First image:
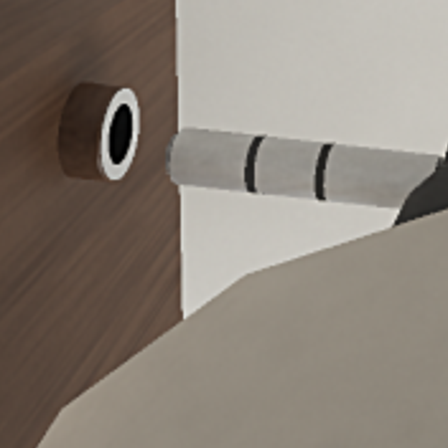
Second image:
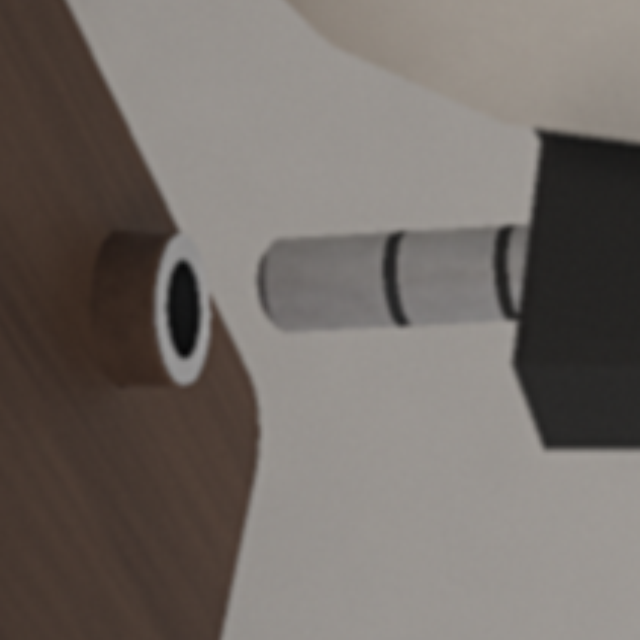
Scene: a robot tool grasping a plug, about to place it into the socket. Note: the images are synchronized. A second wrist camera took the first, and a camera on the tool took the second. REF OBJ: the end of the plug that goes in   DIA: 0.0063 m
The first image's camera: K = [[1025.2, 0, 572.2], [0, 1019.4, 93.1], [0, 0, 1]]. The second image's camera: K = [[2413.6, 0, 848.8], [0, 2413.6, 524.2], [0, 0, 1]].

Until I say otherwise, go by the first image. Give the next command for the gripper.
Tilt the plug's back end 4° away from the camera, pivoting on its tip. Shift the plug 2 mm up in the image and 3 mm away from the camera. Then guide it straight in.

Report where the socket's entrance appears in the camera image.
(120, 134)

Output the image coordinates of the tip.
(173, 154)

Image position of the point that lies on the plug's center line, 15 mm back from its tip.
(309, 170)

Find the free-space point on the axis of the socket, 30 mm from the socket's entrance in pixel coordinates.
(389, 161)

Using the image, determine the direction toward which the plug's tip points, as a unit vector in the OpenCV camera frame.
[-0.99, -0.11, 0.02]

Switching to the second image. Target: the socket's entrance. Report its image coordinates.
(183, 309)

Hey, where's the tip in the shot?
(269, 286)

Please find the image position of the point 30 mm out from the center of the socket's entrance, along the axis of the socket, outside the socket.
(613, 312)

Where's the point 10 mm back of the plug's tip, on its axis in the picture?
(412, 278)

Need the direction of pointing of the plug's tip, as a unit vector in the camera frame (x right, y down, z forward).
[-0.99, 0.04, 0.13]

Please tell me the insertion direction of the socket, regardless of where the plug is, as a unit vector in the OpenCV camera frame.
[-1.00, -0.01, 0.08]

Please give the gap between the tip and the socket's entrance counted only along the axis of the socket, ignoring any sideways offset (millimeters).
7

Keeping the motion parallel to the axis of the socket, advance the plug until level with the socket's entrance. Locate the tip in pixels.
(168, 285)

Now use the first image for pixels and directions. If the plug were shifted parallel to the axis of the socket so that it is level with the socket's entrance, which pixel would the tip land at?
(108, 148)
